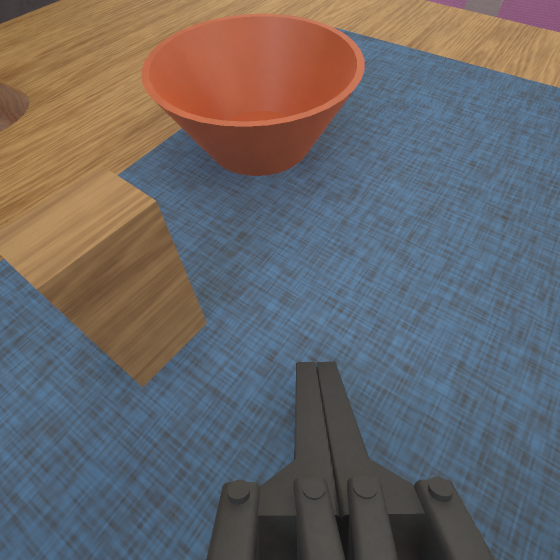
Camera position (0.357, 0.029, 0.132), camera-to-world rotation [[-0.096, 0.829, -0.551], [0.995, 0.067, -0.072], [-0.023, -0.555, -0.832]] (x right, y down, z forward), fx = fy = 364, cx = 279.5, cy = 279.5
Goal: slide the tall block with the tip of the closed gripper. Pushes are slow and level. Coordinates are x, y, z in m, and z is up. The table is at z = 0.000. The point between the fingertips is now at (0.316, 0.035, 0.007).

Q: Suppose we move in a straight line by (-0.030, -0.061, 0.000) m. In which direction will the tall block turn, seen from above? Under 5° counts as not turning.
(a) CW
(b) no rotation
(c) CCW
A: c

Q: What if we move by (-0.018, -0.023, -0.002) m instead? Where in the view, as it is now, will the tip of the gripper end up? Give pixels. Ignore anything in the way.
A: (256, 332)
